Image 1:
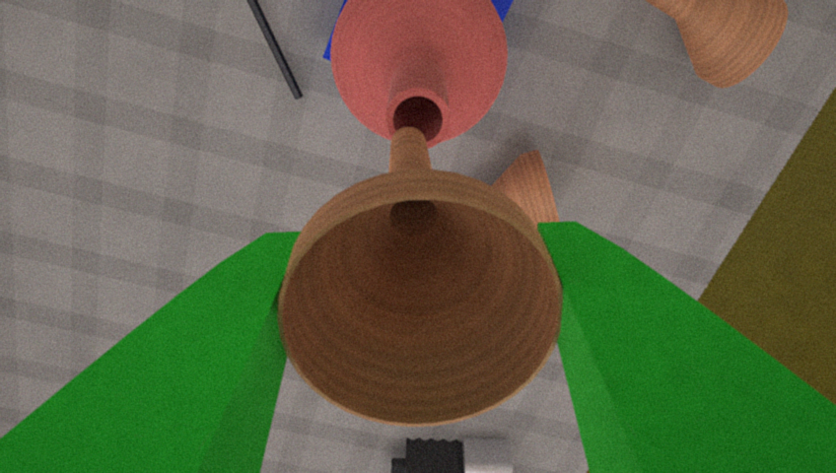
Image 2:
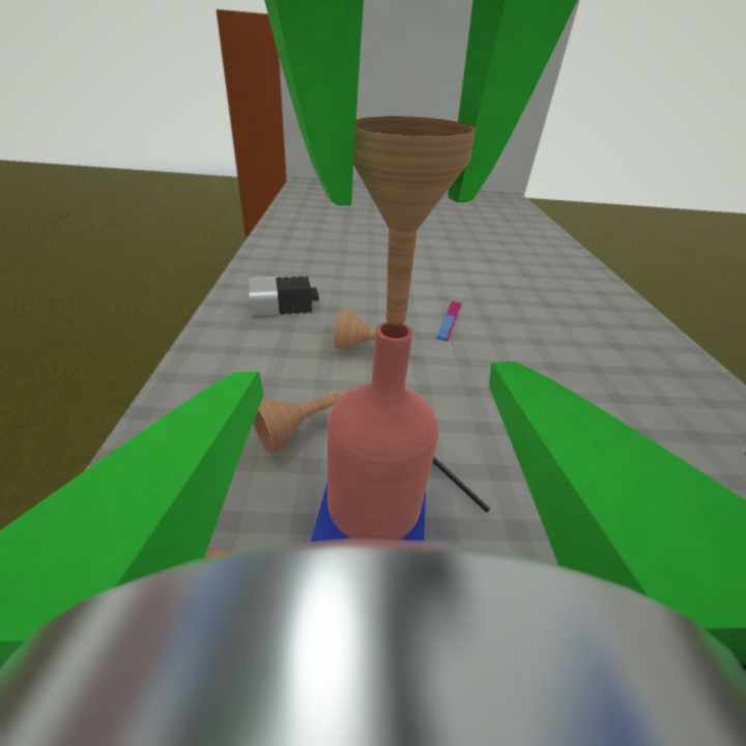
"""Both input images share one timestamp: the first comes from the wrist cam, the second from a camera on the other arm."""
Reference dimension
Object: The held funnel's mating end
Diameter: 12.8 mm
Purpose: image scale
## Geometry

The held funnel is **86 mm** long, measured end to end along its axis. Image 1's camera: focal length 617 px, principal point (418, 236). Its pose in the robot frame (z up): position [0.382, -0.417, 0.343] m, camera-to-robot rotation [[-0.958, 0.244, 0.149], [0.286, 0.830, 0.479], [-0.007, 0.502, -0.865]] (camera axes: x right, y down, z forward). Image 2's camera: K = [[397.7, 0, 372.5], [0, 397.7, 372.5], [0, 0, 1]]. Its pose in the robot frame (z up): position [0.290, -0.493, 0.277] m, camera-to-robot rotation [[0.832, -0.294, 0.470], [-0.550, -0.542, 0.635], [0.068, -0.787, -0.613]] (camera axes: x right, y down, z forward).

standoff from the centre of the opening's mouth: 2.6 mm
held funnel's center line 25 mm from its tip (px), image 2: (399, 274)
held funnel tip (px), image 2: (395, 319)
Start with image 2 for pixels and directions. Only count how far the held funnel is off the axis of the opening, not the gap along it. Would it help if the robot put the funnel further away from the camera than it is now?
No
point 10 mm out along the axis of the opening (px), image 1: (417, 132)
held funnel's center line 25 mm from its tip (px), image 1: (410, 178)
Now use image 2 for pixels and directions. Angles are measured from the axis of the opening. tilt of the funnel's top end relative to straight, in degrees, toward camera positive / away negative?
+2°
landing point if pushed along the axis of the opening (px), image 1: (408, 140)
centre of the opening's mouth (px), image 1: (417, 120)
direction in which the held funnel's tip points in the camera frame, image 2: [-0.03, 0.77, 0.64]
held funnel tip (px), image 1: (408, 143)
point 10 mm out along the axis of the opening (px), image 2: (396, 313)
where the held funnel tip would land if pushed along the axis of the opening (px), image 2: (395, 323)
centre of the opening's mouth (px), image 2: (394, 330)
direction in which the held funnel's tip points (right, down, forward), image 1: [-0.04, -0.49, 0.87]
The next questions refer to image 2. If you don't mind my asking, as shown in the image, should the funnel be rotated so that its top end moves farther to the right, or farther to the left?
Its top end should move 2° farther to the right.
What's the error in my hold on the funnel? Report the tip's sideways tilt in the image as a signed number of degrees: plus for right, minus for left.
2°
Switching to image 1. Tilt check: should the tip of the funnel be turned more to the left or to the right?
right
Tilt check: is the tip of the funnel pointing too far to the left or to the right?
left
